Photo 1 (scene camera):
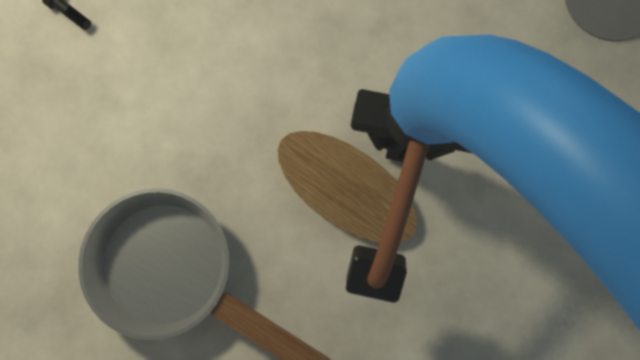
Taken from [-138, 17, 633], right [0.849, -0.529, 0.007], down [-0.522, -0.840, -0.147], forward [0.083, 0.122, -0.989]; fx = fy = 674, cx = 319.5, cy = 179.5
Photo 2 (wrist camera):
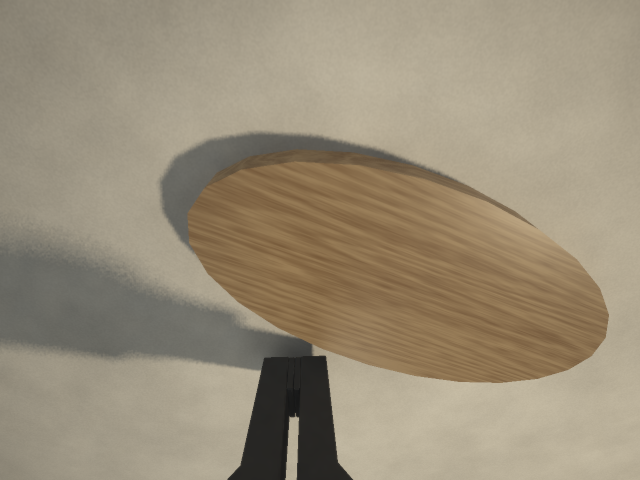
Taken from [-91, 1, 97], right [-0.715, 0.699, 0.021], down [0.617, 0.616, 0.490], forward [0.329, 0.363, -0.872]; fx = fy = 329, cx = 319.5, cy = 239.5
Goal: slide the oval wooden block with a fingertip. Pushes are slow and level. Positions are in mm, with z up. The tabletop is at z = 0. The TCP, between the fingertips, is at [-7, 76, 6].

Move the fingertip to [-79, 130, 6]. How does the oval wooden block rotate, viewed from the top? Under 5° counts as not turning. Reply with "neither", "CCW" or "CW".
CCW
